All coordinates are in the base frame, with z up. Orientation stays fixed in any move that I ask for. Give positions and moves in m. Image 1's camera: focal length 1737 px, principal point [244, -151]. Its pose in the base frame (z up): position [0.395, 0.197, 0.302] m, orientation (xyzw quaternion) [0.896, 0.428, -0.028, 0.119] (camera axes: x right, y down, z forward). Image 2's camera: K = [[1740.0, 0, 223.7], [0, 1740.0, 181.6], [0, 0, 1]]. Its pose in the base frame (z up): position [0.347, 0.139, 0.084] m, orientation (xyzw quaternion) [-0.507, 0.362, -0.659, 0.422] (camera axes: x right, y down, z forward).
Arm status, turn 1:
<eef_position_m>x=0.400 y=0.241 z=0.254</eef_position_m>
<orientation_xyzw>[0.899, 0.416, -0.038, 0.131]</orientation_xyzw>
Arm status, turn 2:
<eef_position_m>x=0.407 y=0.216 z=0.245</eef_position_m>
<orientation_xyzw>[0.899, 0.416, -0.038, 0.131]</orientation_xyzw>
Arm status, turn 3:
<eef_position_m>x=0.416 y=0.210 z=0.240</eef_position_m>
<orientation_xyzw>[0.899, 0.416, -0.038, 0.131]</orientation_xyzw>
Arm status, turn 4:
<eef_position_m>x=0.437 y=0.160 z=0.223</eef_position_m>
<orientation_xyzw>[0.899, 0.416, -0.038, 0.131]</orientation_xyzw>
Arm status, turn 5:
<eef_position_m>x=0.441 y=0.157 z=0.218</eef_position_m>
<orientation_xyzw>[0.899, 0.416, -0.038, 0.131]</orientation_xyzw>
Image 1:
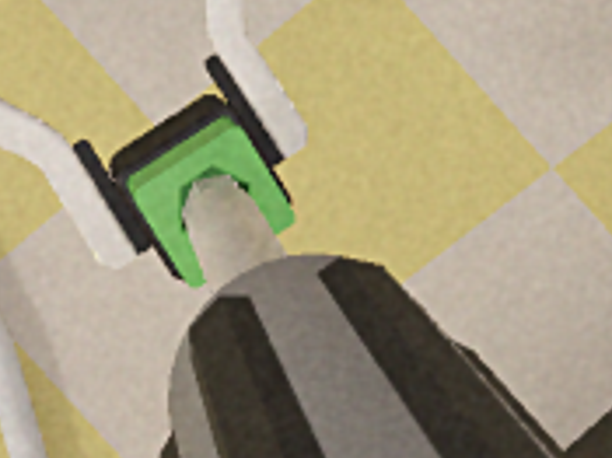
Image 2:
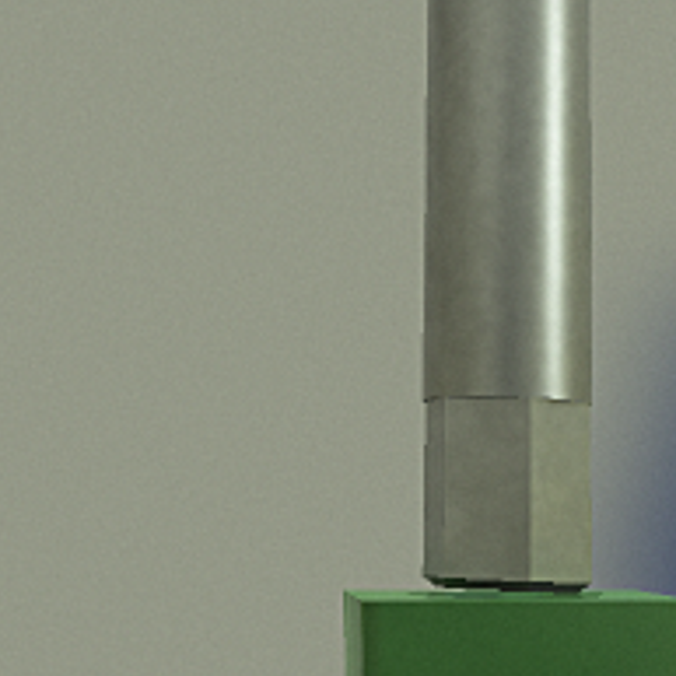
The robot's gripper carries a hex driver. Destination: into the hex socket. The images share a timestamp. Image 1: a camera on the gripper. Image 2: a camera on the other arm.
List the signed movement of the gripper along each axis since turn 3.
x=0.025 y=-0.053 z=-0.022

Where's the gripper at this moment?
x=0.441 y=0.157 z=0.218

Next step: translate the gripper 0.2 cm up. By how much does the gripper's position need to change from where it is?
x=0.000 y=0.000 z=0.002
